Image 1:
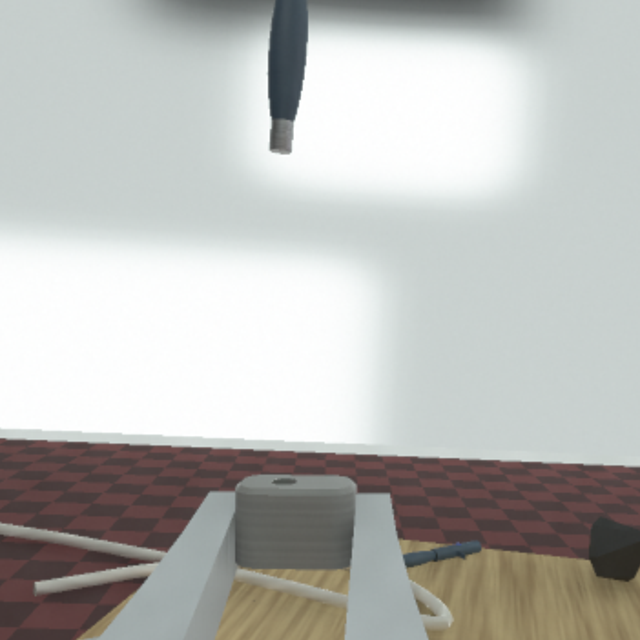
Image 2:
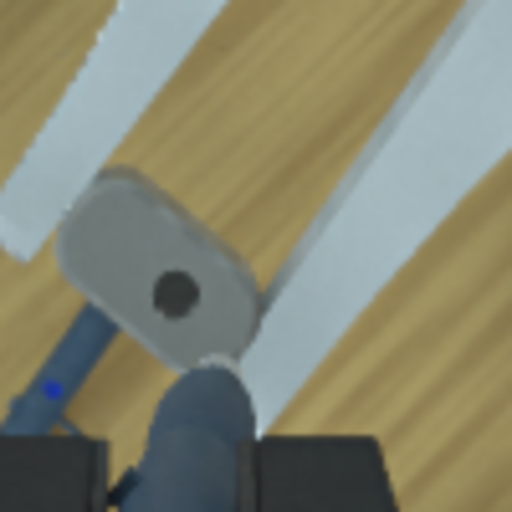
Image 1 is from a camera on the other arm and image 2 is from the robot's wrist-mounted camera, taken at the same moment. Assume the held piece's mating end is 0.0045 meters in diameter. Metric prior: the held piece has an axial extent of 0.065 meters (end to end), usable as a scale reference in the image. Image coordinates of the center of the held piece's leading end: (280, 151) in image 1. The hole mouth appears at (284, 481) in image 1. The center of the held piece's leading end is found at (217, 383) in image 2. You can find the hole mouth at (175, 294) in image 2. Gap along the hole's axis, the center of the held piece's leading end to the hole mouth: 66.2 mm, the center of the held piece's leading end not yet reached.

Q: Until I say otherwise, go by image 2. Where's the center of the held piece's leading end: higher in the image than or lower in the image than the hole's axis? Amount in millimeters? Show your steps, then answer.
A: Tip at (217, 383), hole at (175, 294)
Gap along the axis ≈ 66.2 mm
Pushed straight in, it lands at (205, 261)
Its miss has a component of 33.5 px up in the image
Scale that way ≈ 9.64 px/mm
Offset = 33.5 / 9.64 = 3.5 mm
Final answer: Higher, 3.5 mm

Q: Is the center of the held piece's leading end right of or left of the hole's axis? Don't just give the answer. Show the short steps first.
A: Tip at (217, 383), hole at (175, 294)
Gap along the axis ≈ 66.2 mm
Pushed straight in, it lands at (205, 261)
Its miss has a component of 29.6 px right
Scale that way ≈ 9.09 px/mm
Offset = 29.6 / 9.09 = 3.3 mm
Final answer: Right

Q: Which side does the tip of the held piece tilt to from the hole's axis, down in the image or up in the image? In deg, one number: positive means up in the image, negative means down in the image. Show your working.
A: Tip at (217, 383)
30 mm back along its center line: (192, 471)
If it were straight, that would be at (227, 478)
The difference has a component of 6.7 px up in the image
At about 16.83 px/mm, that's 6.7 / 16.83 = 0.4 mm
Its rear end leans asin(0.4 / 30) = 1° that way, so its tip points down in the image
Final answer: -1
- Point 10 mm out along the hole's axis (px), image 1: (284, 433)
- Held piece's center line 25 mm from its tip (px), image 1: (289, 22)
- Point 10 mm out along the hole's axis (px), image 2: (175, 310)
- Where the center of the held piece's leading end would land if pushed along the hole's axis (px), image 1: (279, 487)

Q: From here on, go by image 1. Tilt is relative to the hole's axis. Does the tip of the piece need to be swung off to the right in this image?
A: Yes.

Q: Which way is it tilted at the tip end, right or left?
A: left
